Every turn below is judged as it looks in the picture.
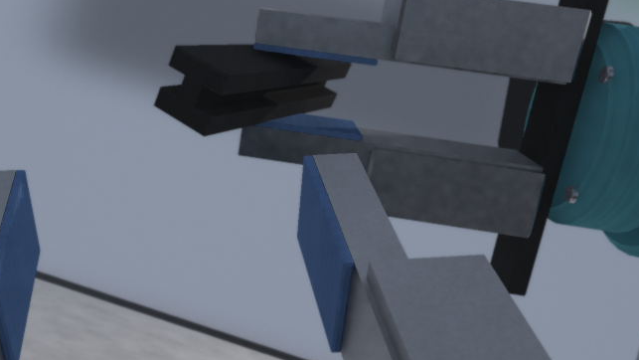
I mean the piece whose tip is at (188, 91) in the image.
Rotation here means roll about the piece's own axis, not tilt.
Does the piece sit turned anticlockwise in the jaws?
no

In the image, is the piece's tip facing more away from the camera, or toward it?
toward

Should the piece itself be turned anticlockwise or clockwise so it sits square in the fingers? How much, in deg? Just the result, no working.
anticlockwise, 16°
